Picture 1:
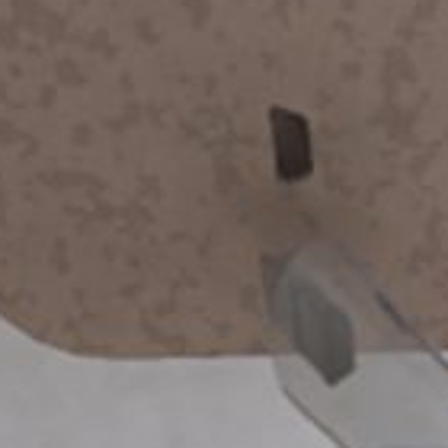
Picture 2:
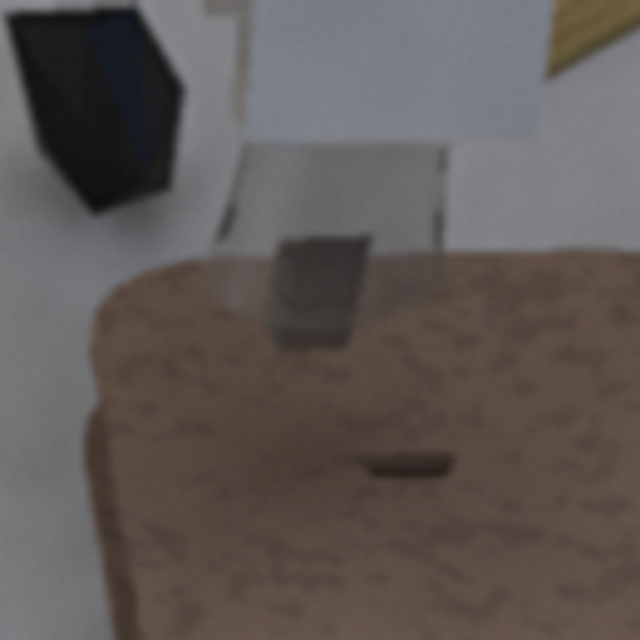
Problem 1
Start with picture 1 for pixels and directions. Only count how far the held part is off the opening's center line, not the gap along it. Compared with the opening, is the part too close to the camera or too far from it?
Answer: Too far
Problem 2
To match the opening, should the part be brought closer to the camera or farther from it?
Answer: Closer
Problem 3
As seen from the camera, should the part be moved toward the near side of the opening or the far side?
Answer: near
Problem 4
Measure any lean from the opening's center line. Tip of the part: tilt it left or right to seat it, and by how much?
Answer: Right by 30°
